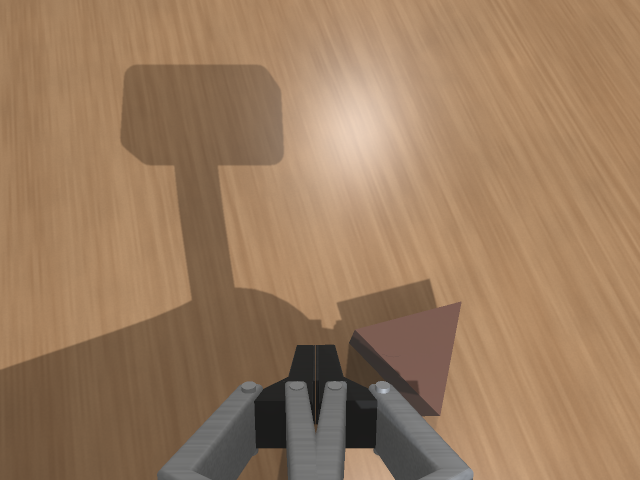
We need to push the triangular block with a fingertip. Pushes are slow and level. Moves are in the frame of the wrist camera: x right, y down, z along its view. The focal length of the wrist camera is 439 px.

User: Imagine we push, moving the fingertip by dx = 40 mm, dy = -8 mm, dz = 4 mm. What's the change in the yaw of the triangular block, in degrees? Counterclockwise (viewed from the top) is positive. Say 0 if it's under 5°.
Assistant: -37
